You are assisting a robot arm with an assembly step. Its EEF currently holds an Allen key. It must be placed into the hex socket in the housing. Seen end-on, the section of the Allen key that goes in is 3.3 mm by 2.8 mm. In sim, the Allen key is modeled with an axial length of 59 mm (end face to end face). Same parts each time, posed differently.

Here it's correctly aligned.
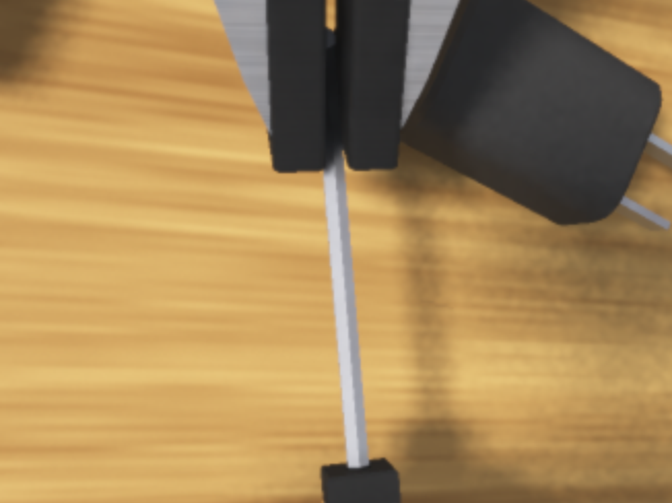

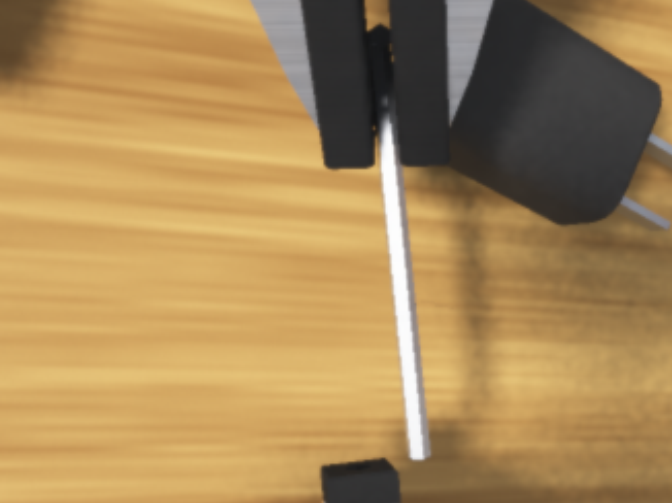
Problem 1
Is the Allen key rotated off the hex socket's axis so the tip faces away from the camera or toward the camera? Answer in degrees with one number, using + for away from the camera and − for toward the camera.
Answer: 1.8
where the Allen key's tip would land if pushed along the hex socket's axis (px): [419, 459]

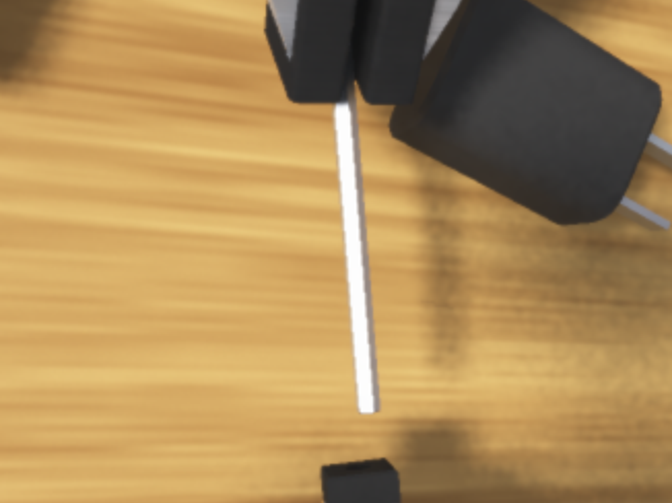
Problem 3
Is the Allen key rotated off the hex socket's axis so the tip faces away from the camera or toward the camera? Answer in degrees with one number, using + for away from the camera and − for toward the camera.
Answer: 1.6
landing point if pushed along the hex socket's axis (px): [373, 470]

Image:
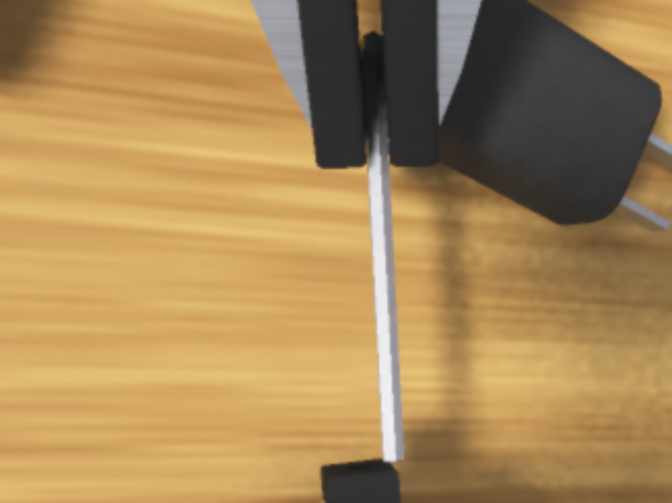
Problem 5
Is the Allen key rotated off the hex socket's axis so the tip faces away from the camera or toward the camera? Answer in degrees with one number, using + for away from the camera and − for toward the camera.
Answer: -1.8
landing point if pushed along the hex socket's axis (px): [393, 461]

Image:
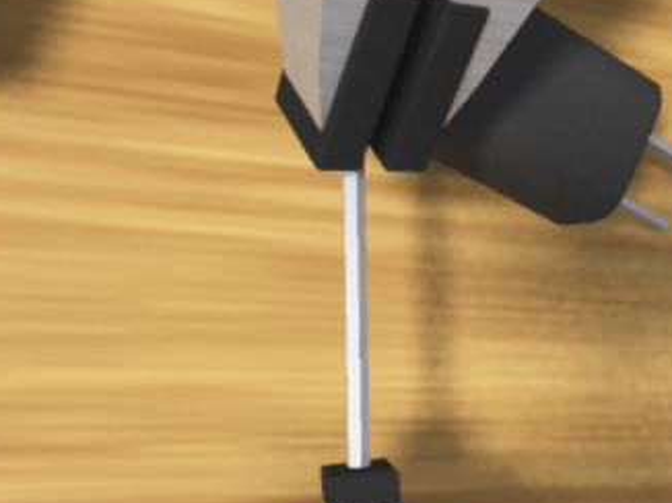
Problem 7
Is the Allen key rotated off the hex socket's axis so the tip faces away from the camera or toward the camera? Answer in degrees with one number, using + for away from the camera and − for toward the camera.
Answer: -2.7
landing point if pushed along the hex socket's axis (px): [358, 468]

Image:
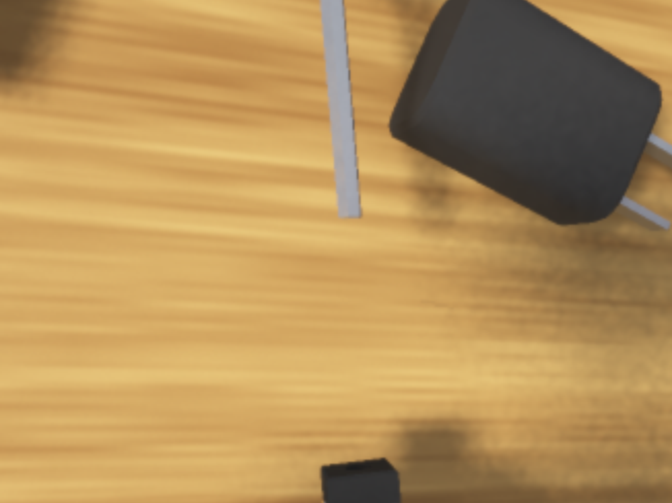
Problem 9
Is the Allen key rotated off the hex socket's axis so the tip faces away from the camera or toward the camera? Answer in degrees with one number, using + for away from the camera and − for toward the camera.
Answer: -0.4
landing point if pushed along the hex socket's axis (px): [371, 470]
